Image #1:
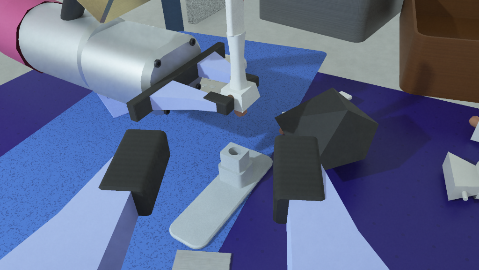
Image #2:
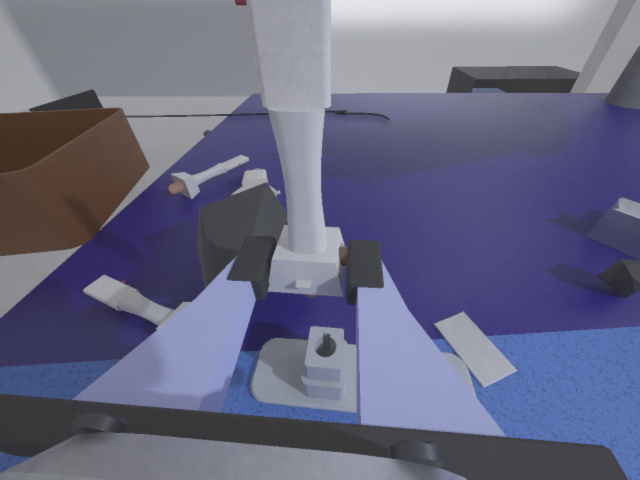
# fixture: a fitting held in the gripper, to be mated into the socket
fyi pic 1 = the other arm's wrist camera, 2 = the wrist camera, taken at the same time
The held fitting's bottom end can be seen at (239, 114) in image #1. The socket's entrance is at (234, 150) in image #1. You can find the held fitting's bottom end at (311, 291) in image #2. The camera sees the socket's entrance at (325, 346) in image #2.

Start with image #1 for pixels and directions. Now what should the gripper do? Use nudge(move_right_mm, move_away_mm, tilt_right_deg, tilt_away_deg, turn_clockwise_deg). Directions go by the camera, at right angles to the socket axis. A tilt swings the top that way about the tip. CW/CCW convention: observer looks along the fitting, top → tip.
nudge(-4.8, -1.8, 0, 0, 0)
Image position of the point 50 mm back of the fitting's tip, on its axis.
(236, 38)
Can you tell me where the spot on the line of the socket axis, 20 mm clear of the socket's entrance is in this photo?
(233, 127)
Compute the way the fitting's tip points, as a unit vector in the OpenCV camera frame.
[0.04, 0.78, 0.62]
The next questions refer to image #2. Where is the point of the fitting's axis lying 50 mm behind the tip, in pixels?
(298, 127)
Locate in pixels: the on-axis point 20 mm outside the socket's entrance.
(324, 315)
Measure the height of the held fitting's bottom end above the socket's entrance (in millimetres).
28 mm
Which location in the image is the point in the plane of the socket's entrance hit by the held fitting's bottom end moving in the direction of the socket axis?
(315, 338)
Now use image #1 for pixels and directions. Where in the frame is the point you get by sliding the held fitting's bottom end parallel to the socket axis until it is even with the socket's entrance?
(241, 148)
